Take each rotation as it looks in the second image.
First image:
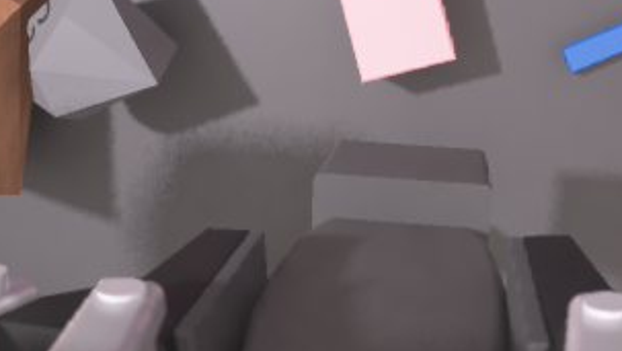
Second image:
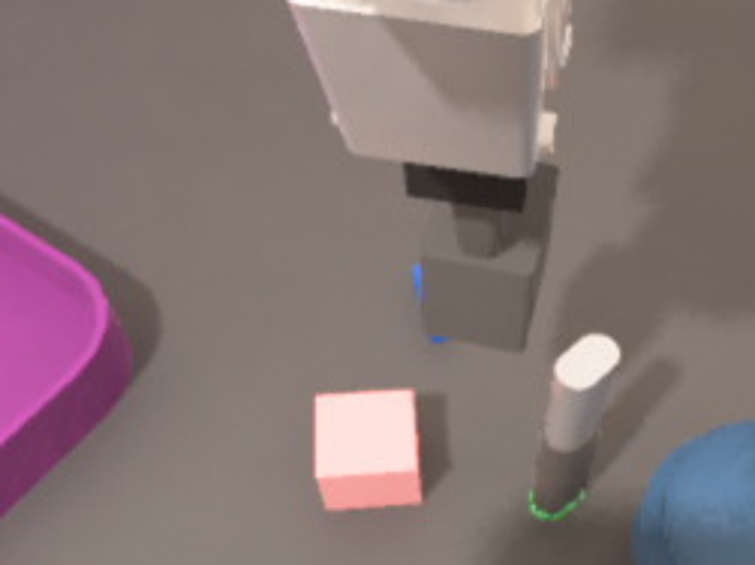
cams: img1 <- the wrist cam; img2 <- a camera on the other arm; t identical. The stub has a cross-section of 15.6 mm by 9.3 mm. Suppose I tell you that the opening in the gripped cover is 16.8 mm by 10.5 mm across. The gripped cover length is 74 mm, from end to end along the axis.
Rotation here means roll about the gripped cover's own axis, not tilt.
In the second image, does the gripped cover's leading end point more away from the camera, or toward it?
Away

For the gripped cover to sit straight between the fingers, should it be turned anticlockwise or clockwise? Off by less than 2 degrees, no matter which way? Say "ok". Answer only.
Anticlockwise

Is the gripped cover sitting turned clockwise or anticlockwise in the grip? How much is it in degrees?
Clockwise, 4 degrees
